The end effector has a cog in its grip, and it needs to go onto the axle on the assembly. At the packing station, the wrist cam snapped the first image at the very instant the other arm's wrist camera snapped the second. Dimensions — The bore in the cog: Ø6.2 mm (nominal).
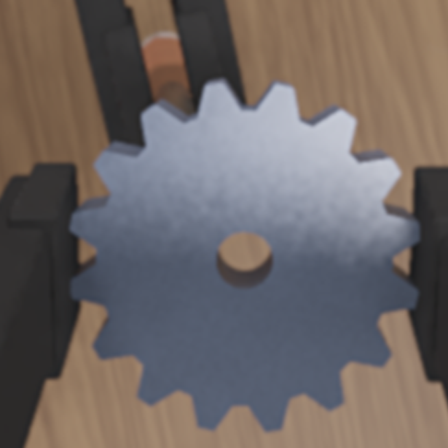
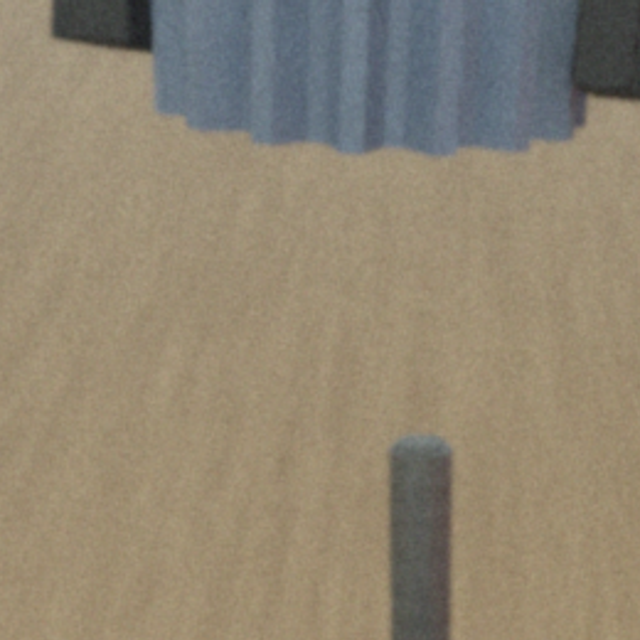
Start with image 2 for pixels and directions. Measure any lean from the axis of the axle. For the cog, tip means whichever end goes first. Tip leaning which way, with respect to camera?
Away from the camera.
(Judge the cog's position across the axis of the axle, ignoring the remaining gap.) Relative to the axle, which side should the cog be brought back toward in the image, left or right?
Right
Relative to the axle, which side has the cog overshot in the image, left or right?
Left
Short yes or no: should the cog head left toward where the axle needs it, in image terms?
No
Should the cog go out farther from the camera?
No
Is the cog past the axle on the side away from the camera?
Yes
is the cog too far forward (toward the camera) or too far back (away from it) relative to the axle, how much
too far back, 10.0 mm
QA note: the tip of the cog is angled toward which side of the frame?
Left
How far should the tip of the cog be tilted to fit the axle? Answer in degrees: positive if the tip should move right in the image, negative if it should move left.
+3°
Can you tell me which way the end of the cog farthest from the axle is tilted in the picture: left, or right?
Right
